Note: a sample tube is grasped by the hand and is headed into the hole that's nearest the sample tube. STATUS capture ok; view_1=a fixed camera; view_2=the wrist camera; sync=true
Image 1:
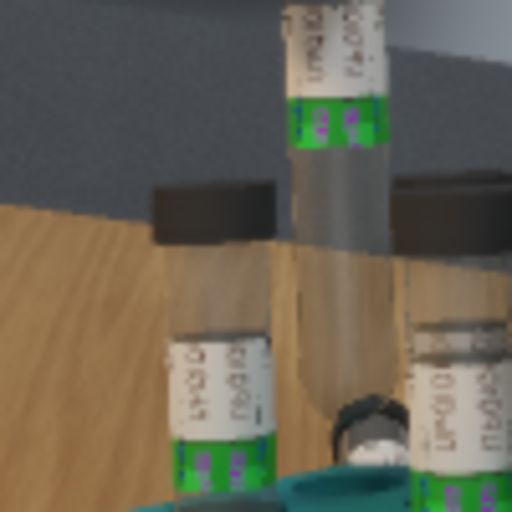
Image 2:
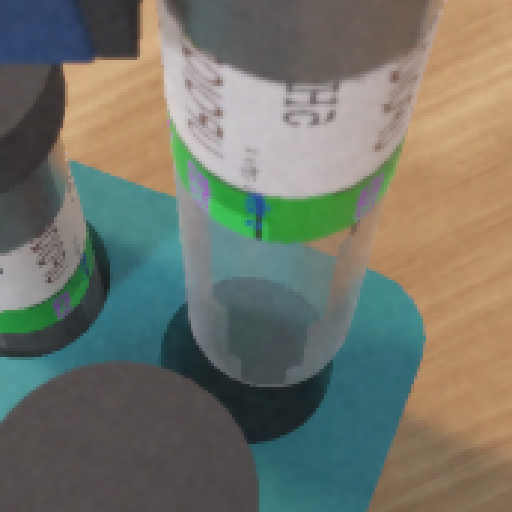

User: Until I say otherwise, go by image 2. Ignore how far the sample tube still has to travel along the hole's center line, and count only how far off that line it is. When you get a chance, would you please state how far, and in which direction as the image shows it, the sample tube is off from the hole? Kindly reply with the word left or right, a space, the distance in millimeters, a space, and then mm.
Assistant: right 2.2 mm
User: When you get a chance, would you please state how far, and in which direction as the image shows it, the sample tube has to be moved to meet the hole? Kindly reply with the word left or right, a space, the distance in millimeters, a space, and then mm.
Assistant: left 2.2 mm
